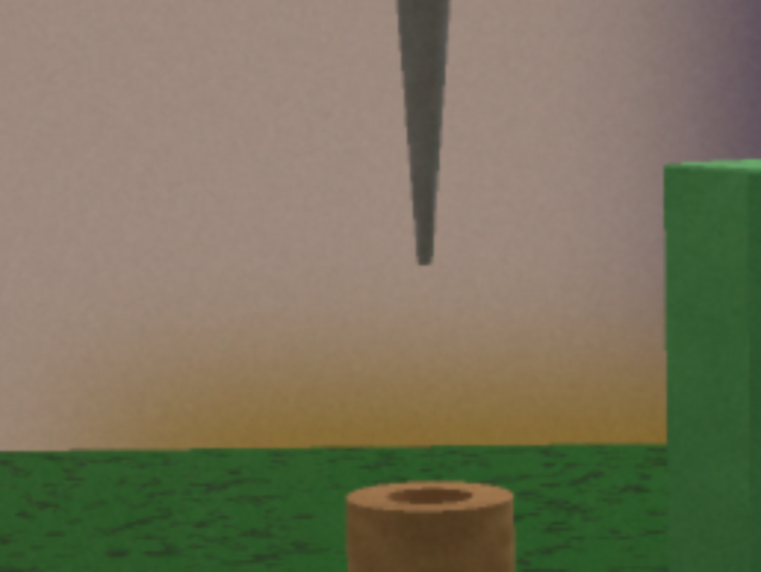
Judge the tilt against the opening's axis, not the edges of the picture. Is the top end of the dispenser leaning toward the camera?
Yes
